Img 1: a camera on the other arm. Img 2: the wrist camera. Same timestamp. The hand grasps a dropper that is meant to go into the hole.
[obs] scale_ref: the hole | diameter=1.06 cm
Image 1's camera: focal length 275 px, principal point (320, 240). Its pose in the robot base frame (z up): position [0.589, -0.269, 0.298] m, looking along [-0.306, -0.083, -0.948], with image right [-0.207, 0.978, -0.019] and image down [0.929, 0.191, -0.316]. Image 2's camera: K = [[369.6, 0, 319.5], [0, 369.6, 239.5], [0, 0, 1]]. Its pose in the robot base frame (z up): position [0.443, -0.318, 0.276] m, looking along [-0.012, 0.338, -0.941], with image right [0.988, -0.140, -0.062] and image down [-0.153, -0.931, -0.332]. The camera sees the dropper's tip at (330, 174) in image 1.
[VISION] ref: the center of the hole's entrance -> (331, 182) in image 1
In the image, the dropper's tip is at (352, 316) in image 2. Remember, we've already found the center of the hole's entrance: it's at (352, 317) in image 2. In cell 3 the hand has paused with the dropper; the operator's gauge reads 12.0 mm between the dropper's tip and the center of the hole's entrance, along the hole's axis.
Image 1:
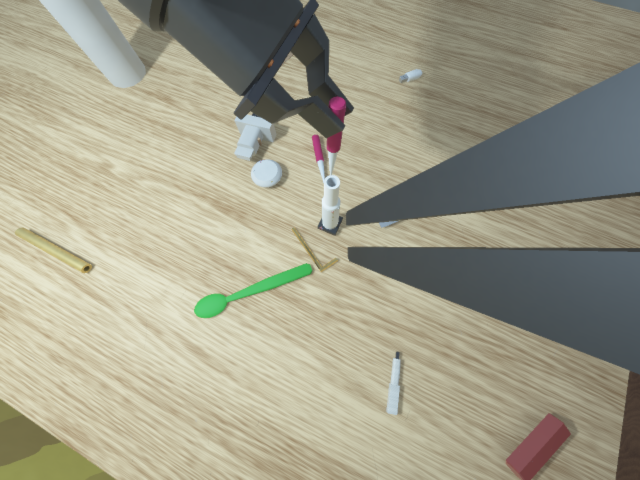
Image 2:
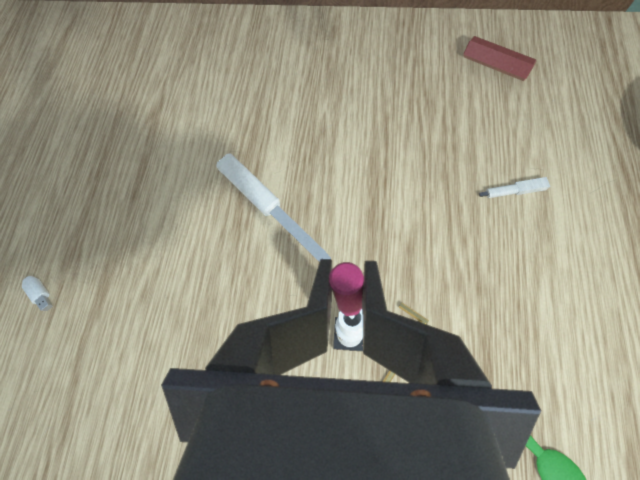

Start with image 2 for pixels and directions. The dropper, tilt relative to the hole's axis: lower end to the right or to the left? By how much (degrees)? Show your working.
Lower end at (352, 316)
50 mm back along its center line: (349, 298)
If it were straight, that would be at (354, 300)
The difference has a component of 5.1 px to the left
At about 2.42 px/mm, that's 5.1 / 2.42 = 2.1 mm
Its tail end leans asin(2.1 / 50) = 2° that way, so its lower end points to the right
So: 2° right
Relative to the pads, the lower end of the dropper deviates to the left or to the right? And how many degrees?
2° right
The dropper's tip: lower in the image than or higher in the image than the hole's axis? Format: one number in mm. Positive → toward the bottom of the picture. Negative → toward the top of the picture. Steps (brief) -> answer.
Lower end at (352, 316), hole at (352, 317)
Gap along the axis ≈ 12.0 mm
Pushed straight in, it lands at (351, 319)
Its miss has a component of 2.5 px toward the bottom of the picture
Scale that way ≈ 1.77 px/mm
Offset = 2.5 / 1.77 = 1.4 mm
So: 1.4
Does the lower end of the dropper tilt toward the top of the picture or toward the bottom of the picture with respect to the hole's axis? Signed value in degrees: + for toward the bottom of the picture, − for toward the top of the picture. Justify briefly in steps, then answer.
Lower end at (352, 316)
50 mm back along its center line: (349, 298)
If it were straight, that would be at (354, 300)
The difference has a component of 2.6 px toward the top of the picture
At about 2.41 px/mm, that's 2.6 / 2.41 = 1.1 mm
Its tail end leans asin(1.1 / 50) = 1° that way, so its lower end points toward the bottom of the picture
So: 1
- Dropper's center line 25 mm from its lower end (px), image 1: (332, 158)
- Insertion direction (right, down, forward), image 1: [0.02, 0.32, 0.95]
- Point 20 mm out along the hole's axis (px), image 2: (353, 312)
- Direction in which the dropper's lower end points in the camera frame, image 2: [0.10, 0.35, 0.93]
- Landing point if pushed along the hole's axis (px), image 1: (330, 181)
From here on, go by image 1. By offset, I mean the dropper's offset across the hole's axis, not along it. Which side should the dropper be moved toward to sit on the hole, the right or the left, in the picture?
right
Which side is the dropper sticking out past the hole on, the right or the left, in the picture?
left
